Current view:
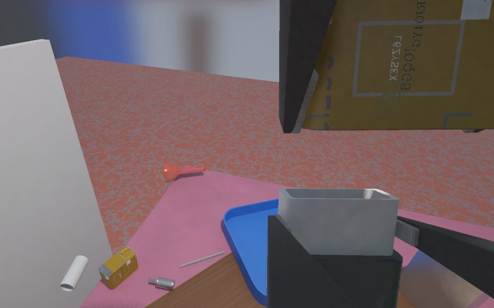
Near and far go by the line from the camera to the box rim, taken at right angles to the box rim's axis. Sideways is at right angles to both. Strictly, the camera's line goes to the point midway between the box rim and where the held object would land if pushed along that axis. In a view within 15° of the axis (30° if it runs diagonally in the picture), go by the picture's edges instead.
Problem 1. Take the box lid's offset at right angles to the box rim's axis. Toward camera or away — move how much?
22.6 mm away from the camera.
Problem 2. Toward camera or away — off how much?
22.6 mm toward the camera.
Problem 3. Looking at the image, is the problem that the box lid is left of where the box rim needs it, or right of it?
It's right of it.
